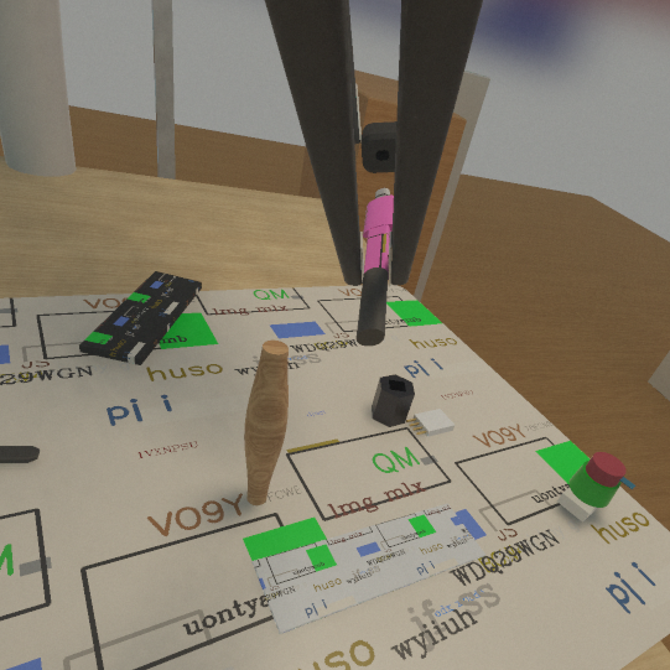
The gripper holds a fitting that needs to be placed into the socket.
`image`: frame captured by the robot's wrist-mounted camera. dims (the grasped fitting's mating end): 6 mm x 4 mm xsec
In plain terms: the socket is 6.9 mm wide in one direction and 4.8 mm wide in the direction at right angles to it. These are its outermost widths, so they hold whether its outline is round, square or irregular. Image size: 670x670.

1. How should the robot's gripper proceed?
Swing the fitting's rear end 2° to the right, pivoting on its tip. Turn it 16° clockwise, as seen from its rear end. Move the fitting 3.7 mm away from the viewer. Then slide it straight in.
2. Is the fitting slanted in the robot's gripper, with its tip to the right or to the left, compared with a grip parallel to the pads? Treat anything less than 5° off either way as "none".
none
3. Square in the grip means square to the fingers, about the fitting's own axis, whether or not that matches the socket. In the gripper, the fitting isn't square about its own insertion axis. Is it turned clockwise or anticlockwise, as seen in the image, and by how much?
anticlockwise, 18°
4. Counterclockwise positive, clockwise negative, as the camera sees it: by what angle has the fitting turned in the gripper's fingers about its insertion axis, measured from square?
18°
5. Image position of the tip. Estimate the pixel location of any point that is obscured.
(382, 193)
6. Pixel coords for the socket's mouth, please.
(382, 155)
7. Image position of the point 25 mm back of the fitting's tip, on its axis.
(380, 221)
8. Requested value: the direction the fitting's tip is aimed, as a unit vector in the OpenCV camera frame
[0.04, -0.74, 0.67]
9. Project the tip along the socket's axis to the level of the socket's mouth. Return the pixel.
(382, 147)
